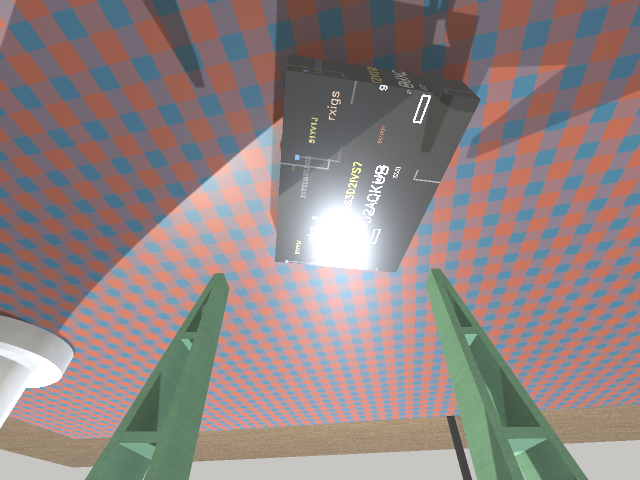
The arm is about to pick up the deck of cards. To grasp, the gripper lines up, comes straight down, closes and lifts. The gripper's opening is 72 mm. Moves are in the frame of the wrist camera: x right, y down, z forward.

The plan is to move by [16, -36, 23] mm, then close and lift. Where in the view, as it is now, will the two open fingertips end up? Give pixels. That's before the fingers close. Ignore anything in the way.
[280, 191] and [447, 186]

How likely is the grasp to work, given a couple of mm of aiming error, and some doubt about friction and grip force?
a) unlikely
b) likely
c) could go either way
c

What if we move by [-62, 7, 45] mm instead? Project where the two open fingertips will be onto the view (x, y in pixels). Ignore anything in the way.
[131, 281] and [273, 278]

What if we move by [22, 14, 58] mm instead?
[299, 292] and [432, 289]

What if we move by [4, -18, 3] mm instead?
[240, 230] and [436, 226]

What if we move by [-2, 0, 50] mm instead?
[252, 268] and [390, 265]

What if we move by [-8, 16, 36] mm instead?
[232, 304] and [383, 301]

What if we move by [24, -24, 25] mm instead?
[297, 219] and [462, 215]

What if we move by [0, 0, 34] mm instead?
[248, 271] and [402, 267]
